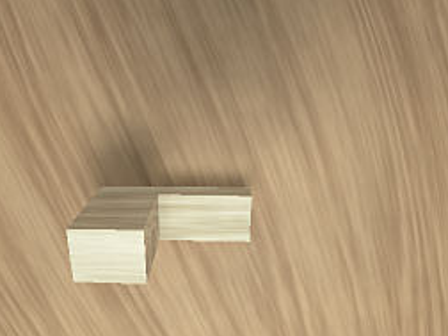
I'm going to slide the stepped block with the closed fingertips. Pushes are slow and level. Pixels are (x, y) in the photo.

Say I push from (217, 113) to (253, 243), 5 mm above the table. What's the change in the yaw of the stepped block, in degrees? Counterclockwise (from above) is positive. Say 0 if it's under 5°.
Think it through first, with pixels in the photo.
In the photo, it goes mostly down.
The center of mass is at (144, 224). Projected to the push's height, it's at (150, 210).
The push's line passes right of the center of mass.
Pushing down, right of the center of mass, turns it clockwise.
Answer: -31
